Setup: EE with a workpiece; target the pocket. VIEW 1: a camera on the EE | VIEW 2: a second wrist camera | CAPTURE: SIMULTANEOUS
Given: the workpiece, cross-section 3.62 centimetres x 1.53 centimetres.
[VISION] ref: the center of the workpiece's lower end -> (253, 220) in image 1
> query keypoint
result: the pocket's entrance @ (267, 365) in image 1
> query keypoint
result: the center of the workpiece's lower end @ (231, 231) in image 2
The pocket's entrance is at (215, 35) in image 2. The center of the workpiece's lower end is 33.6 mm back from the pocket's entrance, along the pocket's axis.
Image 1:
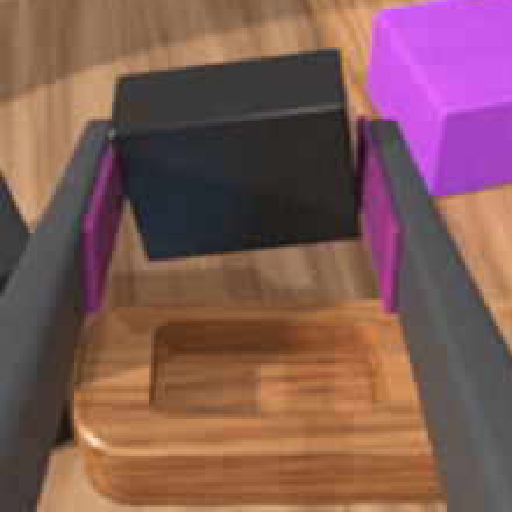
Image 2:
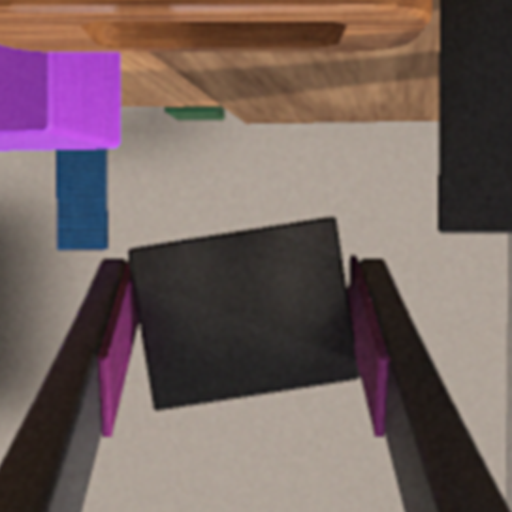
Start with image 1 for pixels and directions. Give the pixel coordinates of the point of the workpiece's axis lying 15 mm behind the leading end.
(240, 154)

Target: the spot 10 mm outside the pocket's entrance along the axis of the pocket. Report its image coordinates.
(268, 330)

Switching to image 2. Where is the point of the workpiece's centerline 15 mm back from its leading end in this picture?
(245, 315)

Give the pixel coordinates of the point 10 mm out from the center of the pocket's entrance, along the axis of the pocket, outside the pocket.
(215, 94)

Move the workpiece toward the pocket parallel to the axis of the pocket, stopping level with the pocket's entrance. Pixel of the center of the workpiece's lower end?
(231, 40)

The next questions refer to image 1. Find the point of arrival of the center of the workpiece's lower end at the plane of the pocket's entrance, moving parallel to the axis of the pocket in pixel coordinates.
(252, 346)

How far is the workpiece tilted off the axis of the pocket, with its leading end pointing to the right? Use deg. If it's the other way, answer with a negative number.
9

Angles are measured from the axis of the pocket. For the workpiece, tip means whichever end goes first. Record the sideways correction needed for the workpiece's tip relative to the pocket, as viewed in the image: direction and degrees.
Left, 9°

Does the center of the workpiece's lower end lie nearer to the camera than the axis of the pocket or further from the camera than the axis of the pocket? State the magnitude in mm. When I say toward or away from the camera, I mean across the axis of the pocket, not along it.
4 mm further

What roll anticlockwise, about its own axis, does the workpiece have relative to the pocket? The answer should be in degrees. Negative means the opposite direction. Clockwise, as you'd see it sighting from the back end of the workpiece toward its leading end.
-1

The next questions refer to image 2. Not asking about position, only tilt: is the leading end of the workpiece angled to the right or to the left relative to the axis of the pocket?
Left

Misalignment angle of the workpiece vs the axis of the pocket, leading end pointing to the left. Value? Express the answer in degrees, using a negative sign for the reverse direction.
9
